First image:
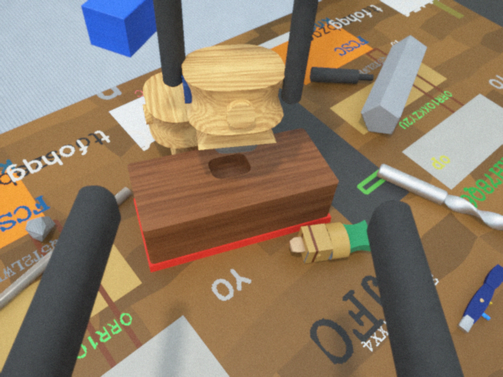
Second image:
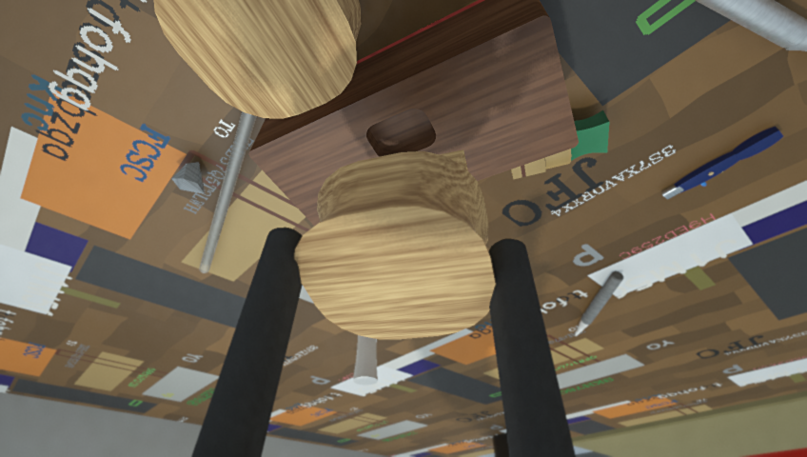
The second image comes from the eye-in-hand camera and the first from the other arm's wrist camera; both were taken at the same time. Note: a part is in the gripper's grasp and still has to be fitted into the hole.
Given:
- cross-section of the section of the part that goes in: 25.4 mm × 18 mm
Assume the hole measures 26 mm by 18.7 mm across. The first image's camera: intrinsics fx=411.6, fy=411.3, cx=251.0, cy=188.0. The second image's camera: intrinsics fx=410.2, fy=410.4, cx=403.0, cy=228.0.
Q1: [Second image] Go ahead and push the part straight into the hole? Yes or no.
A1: No. Swing the part's tail end 3.5° right and 5.8° farther from the camera, pivoting on its tip. Roll it 10.9° counterclockwise, as seen from its tail end. Move the part 4 mm left and 4 mm closer to the camera. Then guide it straight in.
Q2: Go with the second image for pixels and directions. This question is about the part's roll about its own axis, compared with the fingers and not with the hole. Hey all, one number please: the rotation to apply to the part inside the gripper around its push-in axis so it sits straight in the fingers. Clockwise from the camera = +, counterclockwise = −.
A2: 18.1°
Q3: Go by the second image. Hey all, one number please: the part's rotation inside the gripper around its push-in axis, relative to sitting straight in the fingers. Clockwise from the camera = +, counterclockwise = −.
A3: -18.1°
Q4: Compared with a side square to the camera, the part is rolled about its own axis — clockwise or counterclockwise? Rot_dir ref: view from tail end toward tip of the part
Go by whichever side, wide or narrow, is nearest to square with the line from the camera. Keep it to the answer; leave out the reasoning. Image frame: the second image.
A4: counterclockwise
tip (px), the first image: (235, 143)
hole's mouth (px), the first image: (229, 165)
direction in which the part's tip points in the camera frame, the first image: [-0.01, 0.73, 0.68]
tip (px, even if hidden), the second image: (409, 181)
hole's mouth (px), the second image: (401, 136)
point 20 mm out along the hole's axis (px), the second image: (399, 167)
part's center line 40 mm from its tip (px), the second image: (398, 258)
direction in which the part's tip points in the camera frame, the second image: [0.08, -0.65, 0.76]
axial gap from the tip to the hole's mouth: 23 mm
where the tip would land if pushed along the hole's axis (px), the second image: (409, 144)
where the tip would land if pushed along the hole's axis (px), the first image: (234, 170)
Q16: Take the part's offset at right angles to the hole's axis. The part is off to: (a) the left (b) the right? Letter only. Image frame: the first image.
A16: b
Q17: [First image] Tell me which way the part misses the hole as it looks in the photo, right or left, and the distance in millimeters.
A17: Right, 3 millimeters
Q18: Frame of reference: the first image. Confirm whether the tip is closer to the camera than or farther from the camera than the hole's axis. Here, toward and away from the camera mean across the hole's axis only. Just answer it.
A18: closer
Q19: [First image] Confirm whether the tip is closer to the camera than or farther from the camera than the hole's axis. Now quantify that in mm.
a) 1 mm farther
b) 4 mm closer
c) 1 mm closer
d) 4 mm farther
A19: b
